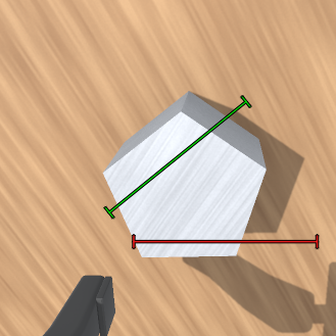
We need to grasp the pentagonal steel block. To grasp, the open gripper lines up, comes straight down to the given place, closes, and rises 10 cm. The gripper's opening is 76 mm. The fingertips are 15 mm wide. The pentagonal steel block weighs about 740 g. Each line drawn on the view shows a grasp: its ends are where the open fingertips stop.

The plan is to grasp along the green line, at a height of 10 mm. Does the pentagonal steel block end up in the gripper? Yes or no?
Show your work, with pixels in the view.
Open fingertips: (109, 212) and (246, 101)
Way in: clear.
The fingers overlap it by 32 mm from their tips.
Width at the pads: 51 mm
Once gripped, the pads press on it about 20° from head-on.
Weight: about 740 g
Center of mass: (189, 177), 7 mm horizontally from the middle of where it's gripped
The pads can hold that.
Answer: Yes
